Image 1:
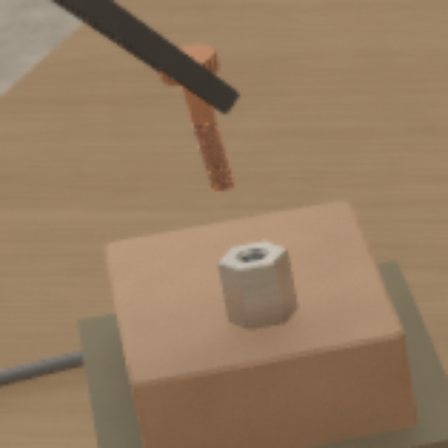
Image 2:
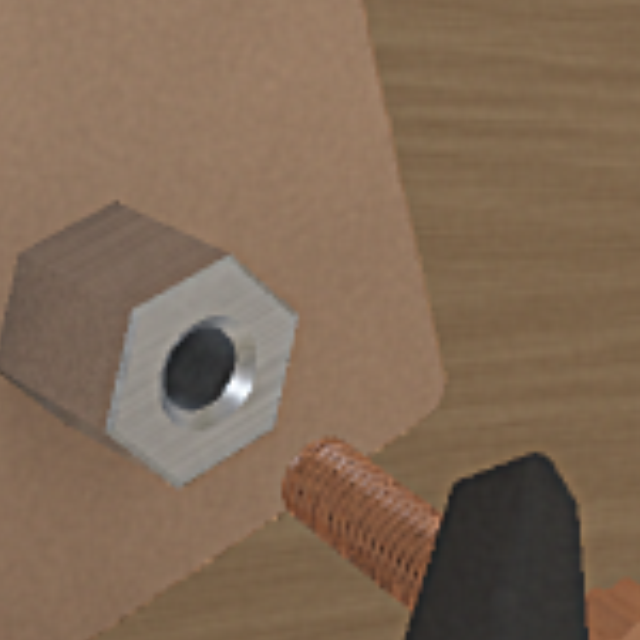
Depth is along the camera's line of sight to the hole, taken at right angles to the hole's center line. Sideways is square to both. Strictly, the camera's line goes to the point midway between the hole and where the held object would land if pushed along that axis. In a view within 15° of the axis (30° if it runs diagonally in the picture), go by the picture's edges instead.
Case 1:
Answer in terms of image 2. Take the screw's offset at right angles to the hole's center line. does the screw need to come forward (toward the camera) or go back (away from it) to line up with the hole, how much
back, 2 mm
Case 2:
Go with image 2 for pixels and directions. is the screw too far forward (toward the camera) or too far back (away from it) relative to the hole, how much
too far forward, 2 mm
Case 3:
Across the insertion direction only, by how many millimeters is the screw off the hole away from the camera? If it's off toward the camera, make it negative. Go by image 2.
-2 mm
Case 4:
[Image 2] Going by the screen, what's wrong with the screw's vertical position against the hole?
It's low
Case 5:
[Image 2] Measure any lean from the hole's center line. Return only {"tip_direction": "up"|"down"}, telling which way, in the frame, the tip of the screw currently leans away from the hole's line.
{"tip_direction": "up"}
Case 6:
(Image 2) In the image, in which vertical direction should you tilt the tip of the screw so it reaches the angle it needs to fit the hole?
Down
